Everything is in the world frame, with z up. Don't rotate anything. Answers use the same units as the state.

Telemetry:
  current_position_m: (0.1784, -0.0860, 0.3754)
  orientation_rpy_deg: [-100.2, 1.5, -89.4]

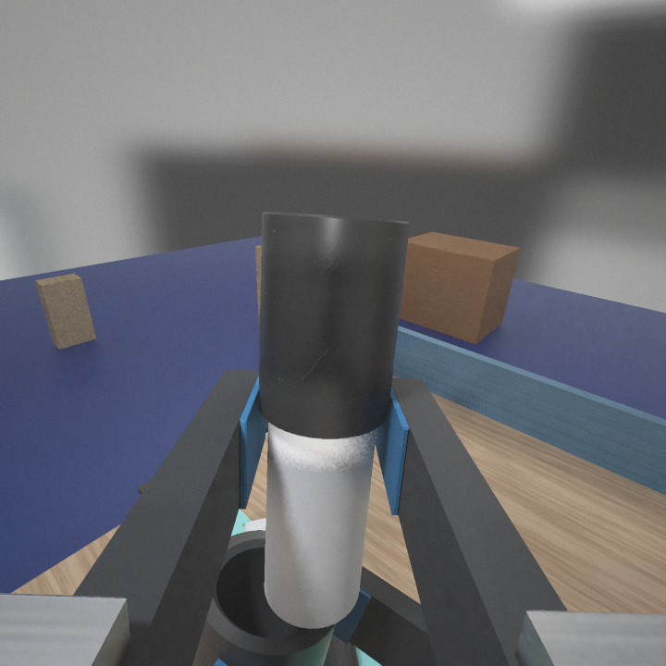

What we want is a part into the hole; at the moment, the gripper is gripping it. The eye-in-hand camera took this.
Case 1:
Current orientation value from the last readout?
[-100.2, 1.5, -89.4]
